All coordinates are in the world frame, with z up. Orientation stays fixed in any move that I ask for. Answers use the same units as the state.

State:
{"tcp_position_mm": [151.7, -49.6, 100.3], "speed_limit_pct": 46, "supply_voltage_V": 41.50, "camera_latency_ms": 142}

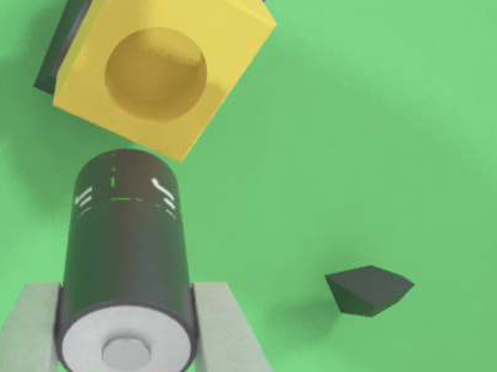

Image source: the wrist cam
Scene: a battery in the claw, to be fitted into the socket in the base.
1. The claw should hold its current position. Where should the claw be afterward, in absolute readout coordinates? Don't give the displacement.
[151.7, -49.6, 100.3]
